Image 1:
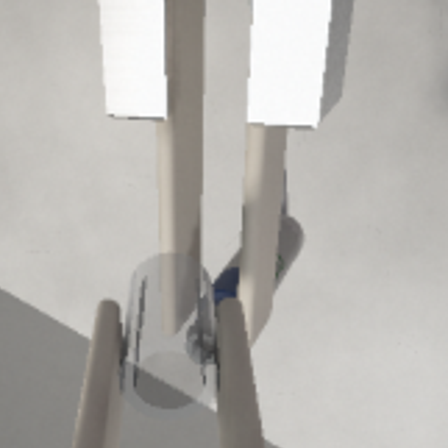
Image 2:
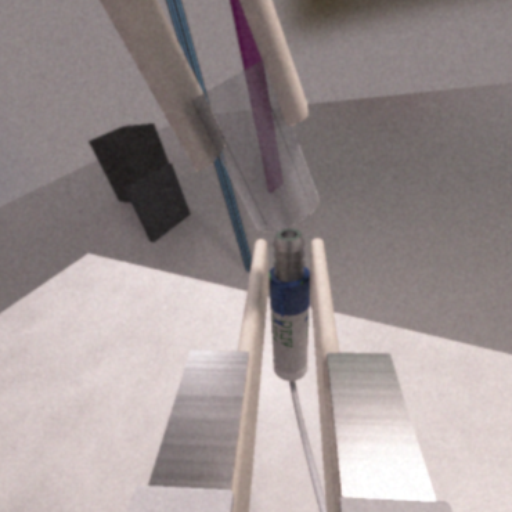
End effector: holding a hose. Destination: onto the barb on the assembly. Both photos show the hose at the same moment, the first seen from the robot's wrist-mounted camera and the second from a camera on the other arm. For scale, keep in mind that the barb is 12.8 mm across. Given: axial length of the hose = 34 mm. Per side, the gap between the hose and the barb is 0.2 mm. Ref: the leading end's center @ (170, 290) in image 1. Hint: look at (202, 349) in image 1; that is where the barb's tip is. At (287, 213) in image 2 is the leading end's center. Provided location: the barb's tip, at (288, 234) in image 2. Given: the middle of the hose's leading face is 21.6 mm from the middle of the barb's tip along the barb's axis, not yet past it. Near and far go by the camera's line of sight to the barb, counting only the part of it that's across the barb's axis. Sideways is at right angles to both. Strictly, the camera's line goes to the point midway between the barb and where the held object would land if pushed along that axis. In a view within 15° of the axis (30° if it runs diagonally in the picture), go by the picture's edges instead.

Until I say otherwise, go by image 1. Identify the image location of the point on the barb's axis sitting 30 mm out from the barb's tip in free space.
(158, 413)
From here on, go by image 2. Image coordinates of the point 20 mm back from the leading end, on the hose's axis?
(255, 141)
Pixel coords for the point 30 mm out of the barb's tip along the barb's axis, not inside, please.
(287, 151)
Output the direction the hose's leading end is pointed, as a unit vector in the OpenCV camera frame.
[0.42, 0.75, 0.51]
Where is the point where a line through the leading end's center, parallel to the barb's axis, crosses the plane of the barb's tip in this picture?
(288, 277)
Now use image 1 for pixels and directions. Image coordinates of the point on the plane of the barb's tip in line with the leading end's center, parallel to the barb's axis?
(203, 251)
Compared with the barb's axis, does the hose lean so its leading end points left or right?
left
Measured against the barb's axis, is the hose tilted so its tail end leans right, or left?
right
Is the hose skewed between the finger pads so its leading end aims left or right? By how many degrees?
0 deg
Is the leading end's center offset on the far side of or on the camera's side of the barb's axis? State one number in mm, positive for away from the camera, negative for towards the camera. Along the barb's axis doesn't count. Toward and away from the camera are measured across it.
-24.1
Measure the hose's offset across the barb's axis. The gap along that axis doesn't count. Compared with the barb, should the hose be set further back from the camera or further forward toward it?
Further back
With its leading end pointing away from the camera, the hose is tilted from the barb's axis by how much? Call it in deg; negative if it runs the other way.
11
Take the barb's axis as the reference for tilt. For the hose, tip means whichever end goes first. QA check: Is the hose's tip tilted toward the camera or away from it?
The tip is tilted 11° away from the camera.
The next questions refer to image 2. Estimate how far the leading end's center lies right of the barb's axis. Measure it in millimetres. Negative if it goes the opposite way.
-0.4
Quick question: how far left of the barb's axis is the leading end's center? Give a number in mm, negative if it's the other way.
0.4
